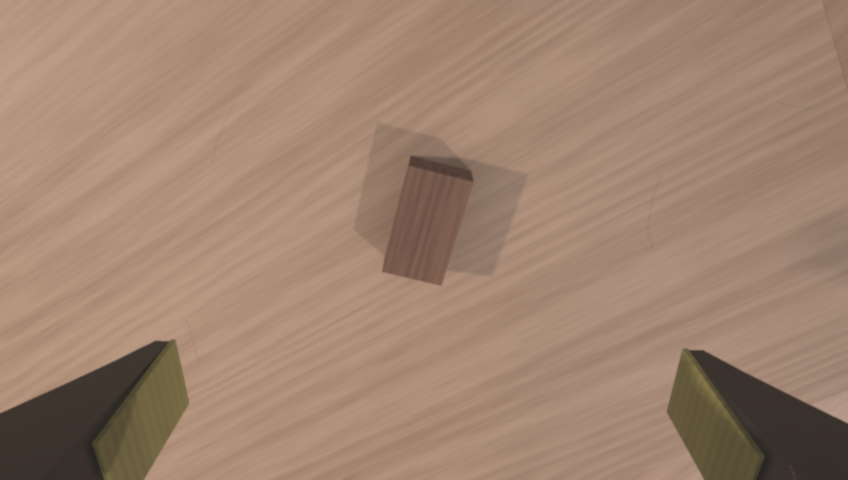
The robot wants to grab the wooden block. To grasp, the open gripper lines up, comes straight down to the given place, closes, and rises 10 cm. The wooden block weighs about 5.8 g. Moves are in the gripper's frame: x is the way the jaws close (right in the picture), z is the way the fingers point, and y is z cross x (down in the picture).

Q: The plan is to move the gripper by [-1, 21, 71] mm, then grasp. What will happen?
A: The fingers miss it, and close on air.

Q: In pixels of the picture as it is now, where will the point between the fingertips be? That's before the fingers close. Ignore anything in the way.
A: [425, 286]

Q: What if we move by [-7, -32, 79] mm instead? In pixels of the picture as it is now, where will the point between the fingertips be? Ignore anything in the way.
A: [405, 114]

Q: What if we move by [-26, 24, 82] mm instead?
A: [353, 277]

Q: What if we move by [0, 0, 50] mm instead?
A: [429, 255]

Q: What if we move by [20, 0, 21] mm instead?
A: [520, 314]

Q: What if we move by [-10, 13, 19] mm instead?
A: [384, 368]

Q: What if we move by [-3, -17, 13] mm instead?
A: [415, 262]
